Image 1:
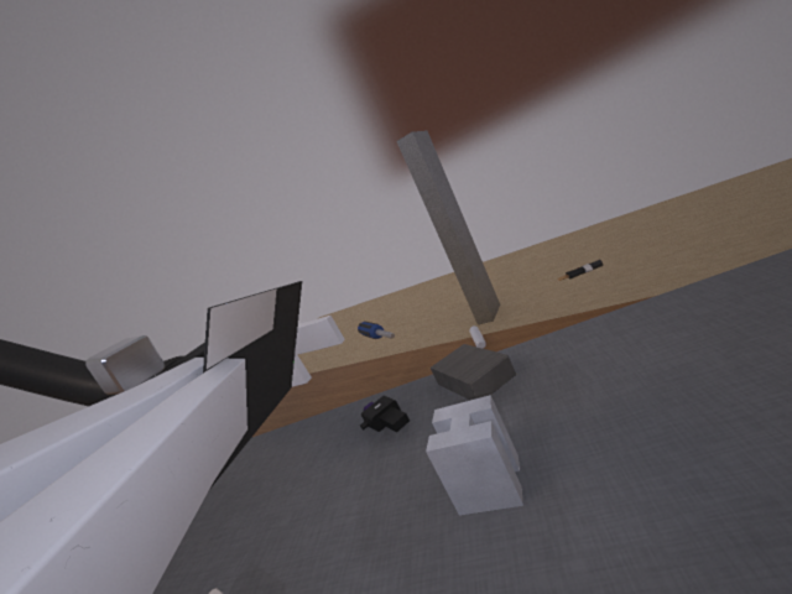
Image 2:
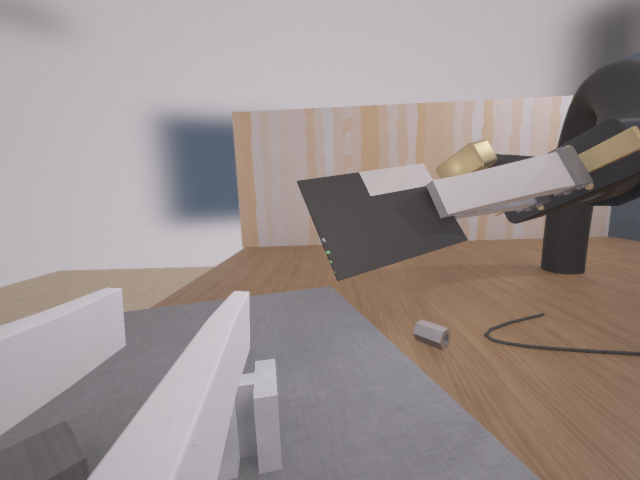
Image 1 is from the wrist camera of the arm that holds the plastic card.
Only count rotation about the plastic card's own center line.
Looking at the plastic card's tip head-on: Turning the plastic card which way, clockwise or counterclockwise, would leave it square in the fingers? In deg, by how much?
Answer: 6° clockwise
